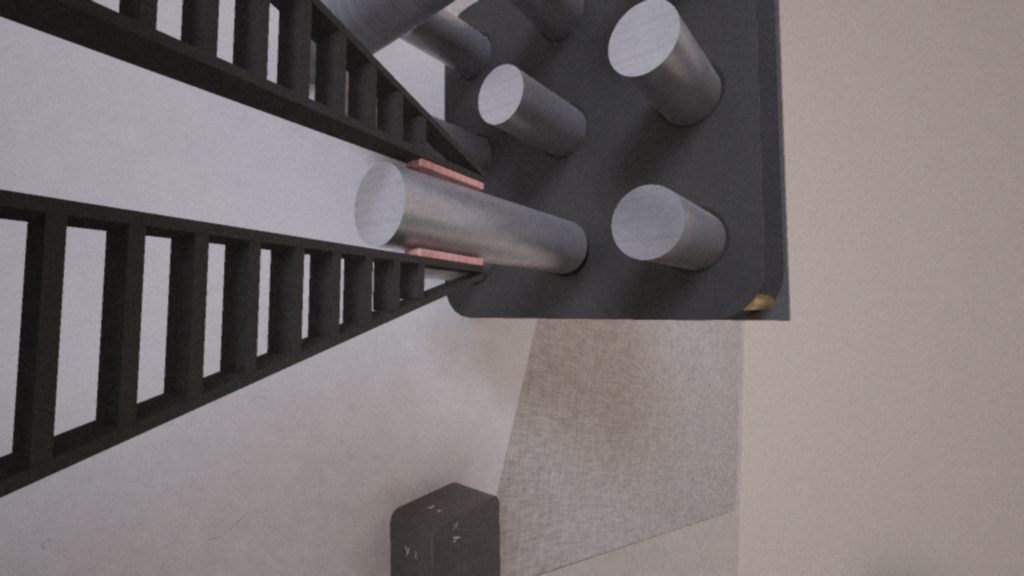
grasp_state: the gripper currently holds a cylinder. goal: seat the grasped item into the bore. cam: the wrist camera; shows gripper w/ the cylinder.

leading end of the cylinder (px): (563, 247)
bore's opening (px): (565, 252)
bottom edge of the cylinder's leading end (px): (558, 272)
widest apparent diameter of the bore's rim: 50 px
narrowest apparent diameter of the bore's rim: 42 px
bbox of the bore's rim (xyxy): [545, 227, 587, 276]
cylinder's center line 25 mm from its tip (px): (519, 237)
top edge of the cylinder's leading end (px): (569, 221)
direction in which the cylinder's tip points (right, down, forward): [0.62, 0.05, 0.78]
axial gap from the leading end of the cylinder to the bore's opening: 10.2 mm
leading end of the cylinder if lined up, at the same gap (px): (550, 249)
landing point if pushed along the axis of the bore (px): (578, 250)
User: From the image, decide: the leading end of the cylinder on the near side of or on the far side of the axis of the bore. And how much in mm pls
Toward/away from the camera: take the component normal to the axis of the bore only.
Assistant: near side, 5.3 mm
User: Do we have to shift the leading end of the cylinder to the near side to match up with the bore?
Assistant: no
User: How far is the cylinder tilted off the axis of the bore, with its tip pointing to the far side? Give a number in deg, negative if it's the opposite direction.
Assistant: 0
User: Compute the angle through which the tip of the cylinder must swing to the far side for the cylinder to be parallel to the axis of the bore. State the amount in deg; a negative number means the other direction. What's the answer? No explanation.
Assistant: 0
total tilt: 1 deg
